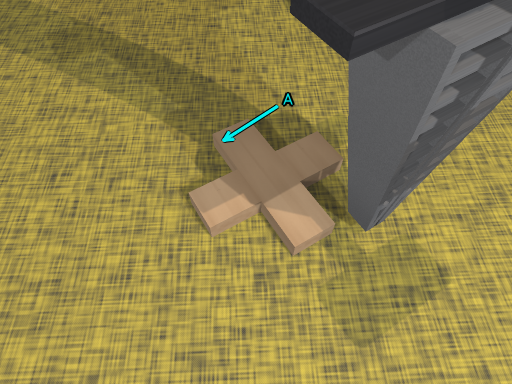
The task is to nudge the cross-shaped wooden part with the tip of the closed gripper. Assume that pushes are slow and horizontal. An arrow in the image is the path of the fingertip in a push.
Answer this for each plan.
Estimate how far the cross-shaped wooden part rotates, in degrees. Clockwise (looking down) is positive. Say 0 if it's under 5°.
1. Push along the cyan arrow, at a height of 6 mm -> -25
